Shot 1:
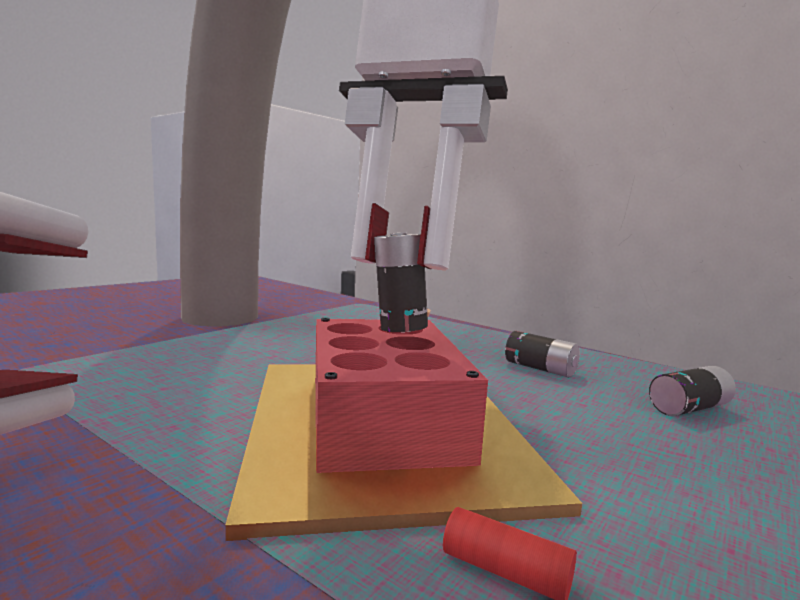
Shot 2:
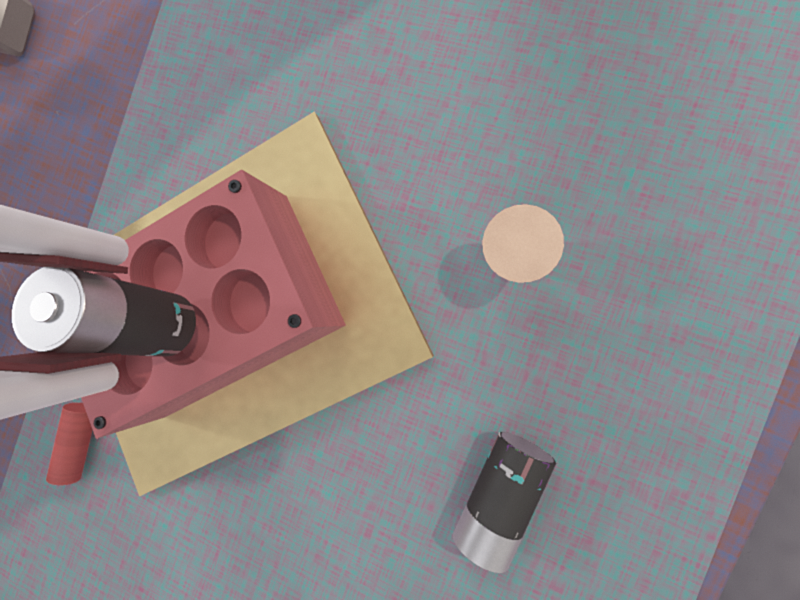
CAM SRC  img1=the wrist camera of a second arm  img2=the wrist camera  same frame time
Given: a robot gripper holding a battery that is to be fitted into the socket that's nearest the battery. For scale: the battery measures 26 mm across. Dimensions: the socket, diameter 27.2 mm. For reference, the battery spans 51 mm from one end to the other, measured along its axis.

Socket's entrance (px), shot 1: (410, 342)
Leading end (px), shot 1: (404, 327)
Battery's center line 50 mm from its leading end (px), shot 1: (398, 235)
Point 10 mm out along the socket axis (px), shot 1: (411, 325)
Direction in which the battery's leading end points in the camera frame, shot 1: [0.06, 0.99, 0.15]
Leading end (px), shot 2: (168, 324)
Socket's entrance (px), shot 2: (181, 333)
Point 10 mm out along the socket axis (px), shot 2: (164, 334)
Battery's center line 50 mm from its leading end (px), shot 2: (46, 307)
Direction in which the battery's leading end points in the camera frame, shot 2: [0.20, 0.16, 0.97]
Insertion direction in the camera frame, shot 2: [0.21, 0.04, 0.98]
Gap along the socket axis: 8.1 mm
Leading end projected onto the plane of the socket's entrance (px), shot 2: (182, 324)
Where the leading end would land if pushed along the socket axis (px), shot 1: (403, 341)
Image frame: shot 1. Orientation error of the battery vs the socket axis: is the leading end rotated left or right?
Right
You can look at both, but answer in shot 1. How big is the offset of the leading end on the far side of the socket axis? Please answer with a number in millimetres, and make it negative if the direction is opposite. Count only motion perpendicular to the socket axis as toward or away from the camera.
1.3
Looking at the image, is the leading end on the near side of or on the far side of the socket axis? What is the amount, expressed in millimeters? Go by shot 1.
Far side, 1.3 mm
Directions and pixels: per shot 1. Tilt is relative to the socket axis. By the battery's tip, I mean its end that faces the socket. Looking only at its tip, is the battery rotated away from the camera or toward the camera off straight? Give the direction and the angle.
Toward the camera, 2°
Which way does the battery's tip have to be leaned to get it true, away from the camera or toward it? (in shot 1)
Away
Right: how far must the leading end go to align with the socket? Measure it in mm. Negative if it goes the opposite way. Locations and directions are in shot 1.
3.7
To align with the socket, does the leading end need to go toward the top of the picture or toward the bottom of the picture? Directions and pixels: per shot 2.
Down
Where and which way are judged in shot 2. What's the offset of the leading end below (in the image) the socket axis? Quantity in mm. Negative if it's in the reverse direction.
-3.9
